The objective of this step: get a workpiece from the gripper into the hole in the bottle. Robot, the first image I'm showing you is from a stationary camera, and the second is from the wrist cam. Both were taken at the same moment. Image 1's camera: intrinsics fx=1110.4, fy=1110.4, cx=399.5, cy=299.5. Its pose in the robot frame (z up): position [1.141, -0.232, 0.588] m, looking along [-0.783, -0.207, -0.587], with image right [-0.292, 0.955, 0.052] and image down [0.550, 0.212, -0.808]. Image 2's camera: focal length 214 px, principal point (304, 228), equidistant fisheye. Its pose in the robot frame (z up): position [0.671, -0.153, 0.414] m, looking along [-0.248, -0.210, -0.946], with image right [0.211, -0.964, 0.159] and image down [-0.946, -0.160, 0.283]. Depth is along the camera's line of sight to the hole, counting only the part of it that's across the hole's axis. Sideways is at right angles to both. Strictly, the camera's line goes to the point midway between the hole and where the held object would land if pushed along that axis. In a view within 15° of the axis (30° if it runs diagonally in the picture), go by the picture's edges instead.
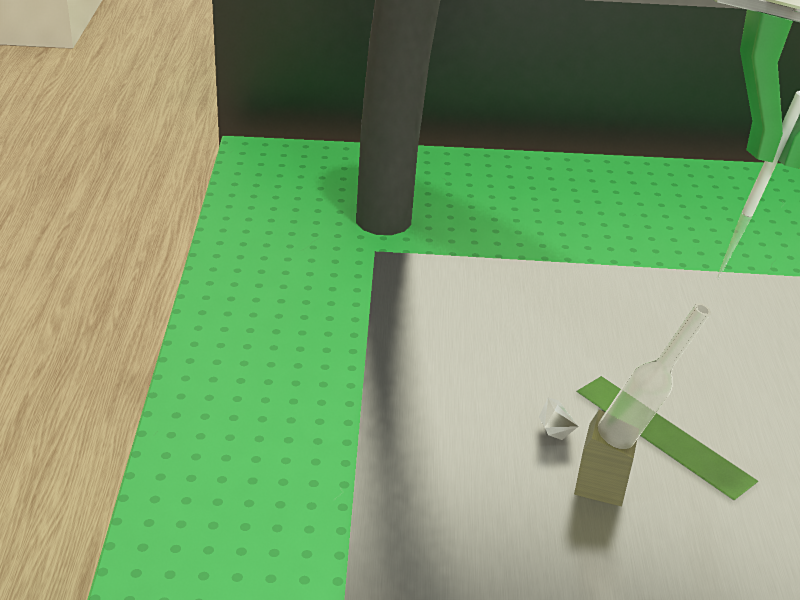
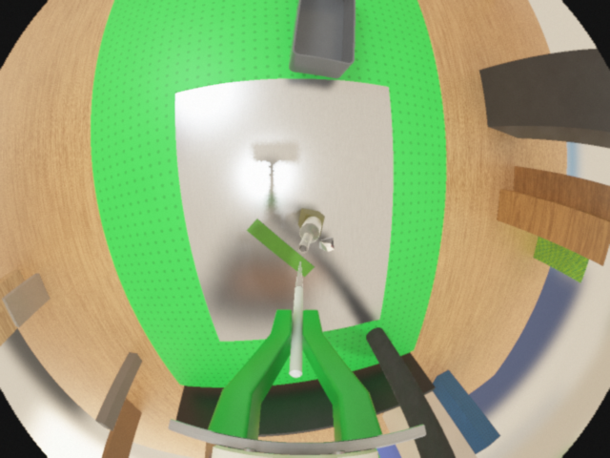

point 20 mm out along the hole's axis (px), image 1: (720, 283)
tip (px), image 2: (300, 261)
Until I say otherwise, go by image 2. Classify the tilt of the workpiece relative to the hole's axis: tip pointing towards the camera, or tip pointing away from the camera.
towards
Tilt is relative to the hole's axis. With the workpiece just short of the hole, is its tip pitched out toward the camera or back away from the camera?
Out toward the camera
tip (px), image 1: (717, 278)
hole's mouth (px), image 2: (302, 248)
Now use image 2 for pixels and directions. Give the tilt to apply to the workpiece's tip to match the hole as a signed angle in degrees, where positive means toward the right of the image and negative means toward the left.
+8.6°
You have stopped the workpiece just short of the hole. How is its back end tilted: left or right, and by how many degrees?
Right, 8.6°
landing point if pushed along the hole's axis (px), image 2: (303, 255)
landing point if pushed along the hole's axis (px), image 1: (701, 301)
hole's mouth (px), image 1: (702, 309)
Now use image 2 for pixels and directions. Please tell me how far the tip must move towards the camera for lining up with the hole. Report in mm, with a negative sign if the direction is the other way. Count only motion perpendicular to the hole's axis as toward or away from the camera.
6.2
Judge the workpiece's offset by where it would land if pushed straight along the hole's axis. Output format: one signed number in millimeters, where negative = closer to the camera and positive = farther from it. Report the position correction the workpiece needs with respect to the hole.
-6.2
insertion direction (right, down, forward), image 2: [0.13, -0.23, 0.97]
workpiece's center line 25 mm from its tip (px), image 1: (734, 241)
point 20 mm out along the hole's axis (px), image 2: (299, 255)
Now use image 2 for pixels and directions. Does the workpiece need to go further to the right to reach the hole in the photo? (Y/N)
N
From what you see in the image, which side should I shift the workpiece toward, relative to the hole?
The left
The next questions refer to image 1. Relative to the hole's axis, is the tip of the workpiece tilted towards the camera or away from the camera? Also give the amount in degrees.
towards, 1.7°
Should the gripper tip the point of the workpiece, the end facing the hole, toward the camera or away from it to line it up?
Away from it
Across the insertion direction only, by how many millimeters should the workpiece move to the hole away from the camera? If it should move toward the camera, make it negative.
-5.9 mm
